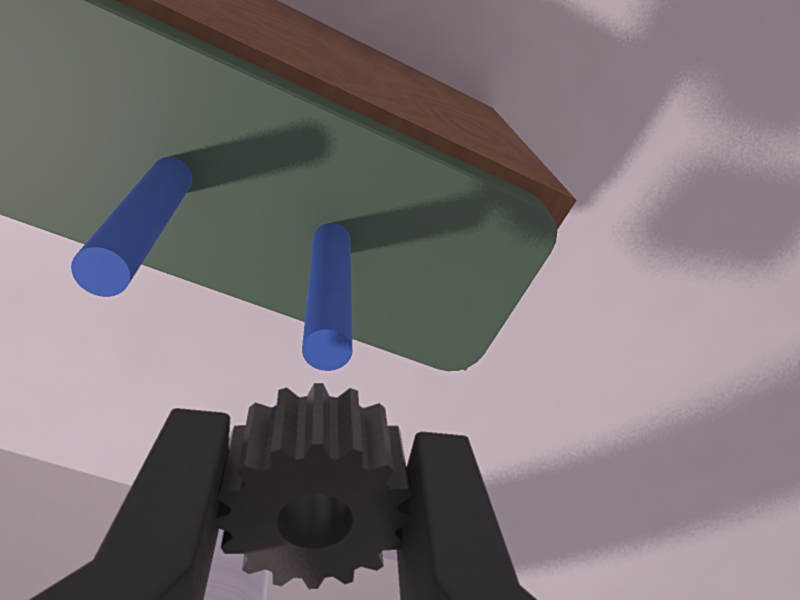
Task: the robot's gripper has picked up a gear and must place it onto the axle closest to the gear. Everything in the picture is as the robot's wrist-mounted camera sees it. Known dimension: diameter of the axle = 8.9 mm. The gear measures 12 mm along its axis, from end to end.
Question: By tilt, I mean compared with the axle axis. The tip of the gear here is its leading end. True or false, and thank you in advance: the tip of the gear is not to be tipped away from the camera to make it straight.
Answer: True
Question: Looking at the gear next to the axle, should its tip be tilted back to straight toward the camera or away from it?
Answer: Its tip should be tilted back toward the camera.
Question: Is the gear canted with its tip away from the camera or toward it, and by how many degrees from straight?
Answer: Tip away from the camera, 3°
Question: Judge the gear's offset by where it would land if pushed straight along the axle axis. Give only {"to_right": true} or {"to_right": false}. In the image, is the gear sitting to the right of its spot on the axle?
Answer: {"to_right": false}
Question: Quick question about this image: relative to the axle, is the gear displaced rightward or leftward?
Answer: It's displaced leftward.
